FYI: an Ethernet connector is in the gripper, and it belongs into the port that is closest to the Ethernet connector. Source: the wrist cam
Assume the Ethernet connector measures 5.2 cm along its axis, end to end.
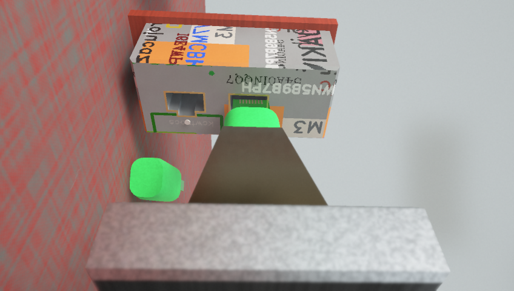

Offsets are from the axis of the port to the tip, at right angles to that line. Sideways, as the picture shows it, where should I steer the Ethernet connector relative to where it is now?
Further left
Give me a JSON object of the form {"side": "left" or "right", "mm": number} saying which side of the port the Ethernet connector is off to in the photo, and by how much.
{"side": "right", "mm": 1}
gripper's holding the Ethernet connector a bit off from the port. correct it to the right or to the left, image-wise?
to the left
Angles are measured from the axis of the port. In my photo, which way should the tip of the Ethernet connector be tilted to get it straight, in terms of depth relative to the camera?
Toward the camera
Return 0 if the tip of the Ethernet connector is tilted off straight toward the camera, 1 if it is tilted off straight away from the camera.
1
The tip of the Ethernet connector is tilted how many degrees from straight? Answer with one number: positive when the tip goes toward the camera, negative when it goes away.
-17°
